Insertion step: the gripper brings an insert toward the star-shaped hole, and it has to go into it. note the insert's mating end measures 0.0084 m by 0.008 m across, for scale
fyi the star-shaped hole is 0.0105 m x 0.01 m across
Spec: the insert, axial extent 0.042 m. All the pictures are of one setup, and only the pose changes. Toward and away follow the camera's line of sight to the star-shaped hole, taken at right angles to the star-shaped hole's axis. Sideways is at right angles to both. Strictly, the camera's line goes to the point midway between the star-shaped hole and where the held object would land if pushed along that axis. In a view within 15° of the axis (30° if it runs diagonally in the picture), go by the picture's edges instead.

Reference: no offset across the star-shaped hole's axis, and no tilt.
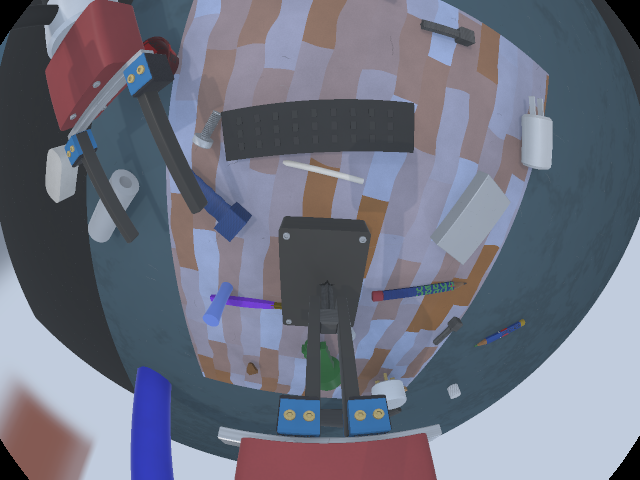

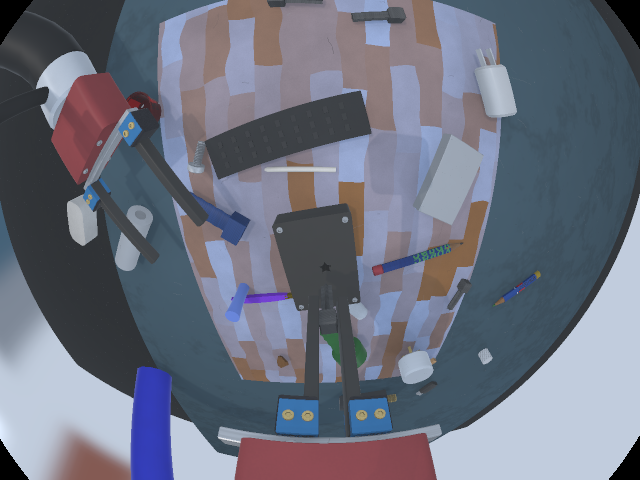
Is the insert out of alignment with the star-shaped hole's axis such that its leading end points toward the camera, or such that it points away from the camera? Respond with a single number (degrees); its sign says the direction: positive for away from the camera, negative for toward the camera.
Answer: 0

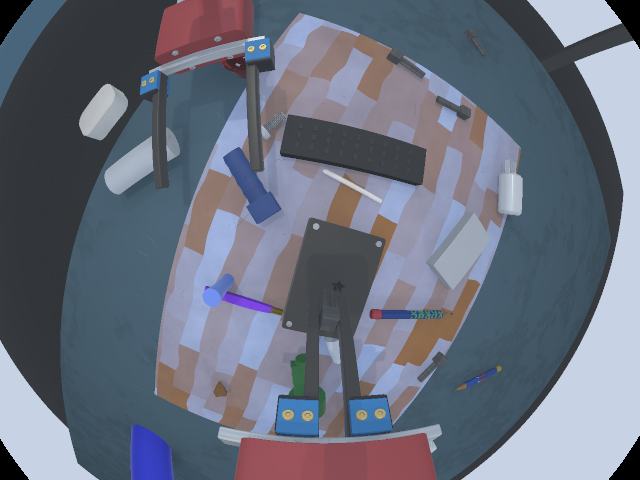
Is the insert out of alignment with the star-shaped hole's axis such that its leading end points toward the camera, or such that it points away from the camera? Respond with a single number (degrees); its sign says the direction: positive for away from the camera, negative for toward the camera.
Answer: -8

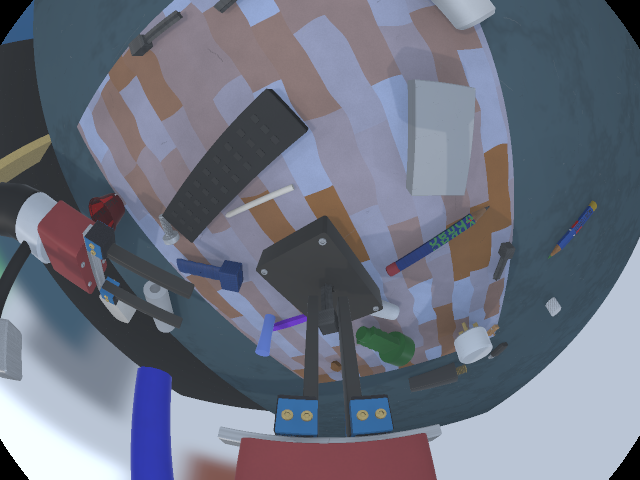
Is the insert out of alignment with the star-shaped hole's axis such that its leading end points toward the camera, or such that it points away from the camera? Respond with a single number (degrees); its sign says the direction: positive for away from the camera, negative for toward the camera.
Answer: 8

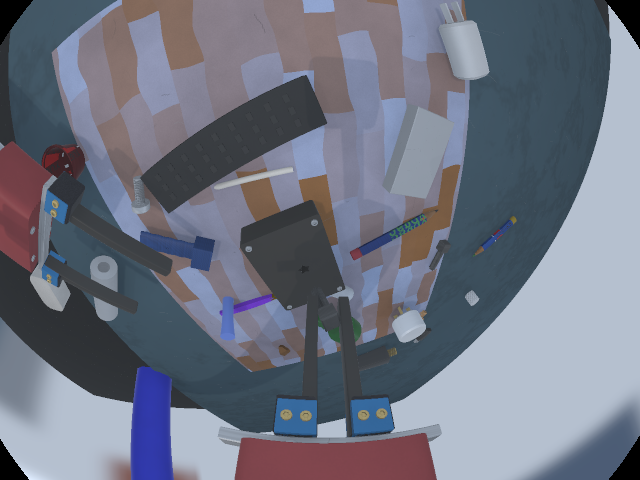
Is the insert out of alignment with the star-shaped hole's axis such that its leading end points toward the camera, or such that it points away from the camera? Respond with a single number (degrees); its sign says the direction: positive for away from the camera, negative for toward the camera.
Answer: 20

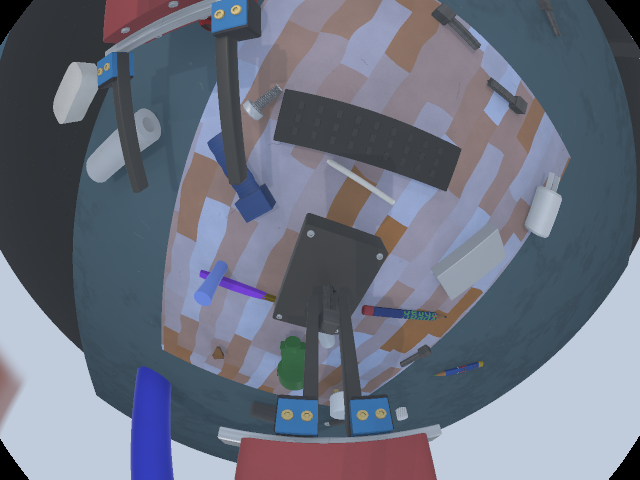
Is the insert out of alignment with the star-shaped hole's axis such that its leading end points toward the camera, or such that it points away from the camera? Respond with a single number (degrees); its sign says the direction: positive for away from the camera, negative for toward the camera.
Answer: 0
